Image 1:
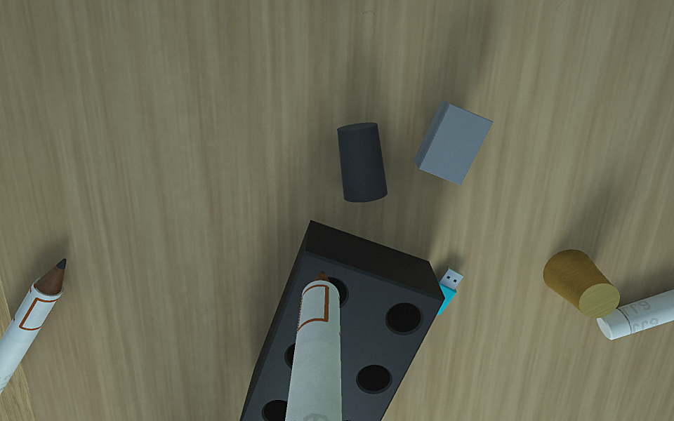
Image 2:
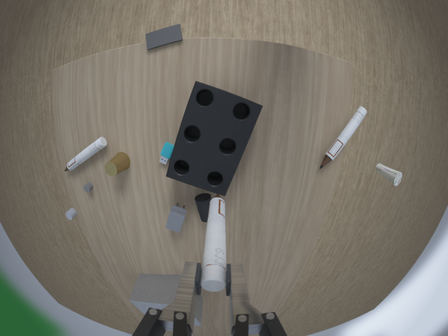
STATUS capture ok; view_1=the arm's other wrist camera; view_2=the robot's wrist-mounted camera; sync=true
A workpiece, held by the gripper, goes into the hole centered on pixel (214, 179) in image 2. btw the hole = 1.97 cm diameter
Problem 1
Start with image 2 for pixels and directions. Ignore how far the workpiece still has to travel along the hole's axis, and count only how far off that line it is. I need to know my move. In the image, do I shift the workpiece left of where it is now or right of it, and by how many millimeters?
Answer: Left of it, 5 mm
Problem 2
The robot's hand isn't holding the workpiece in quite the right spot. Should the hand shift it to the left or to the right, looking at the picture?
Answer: It should shift it to the left.
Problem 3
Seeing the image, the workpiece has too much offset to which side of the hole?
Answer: The right
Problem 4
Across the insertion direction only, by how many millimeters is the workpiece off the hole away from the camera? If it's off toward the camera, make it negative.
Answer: +17 mm
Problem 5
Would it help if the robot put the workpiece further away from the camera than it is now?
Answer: No
